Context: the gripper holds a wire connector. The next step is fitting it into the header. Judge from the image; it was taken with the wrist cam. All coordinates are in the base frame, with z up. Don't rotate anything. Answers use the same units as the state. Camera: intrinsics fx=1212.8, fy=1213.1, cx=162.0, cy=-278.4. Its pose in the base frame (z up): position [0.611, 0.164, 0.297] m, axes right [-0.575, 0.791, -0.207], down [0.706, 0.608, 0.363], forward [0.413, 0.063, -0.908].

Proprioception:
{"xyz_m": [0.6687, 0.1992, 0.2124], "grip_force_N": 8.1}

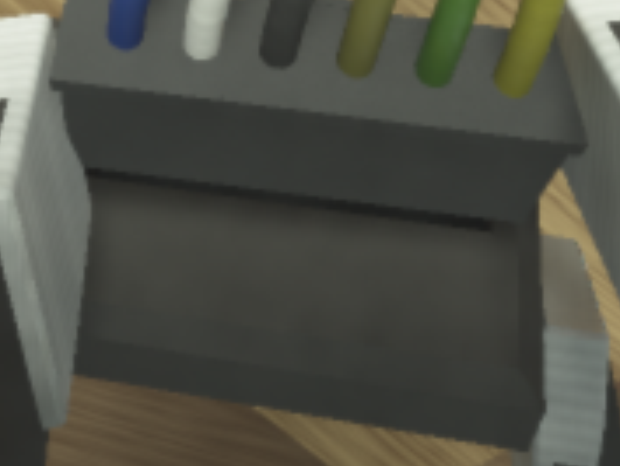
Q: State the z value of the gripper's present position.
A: 0.2124
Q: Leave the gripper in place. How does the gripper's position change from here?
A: [0.0000, 0.0000, 0.0000]
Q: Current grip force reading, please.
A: 8.1 N
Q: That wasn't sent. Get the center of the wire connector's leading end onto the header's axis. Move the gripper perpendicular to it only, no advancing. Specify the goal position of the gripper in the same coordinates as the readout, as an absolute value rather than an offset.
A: [0.6683, 0.1969, 0.2088]
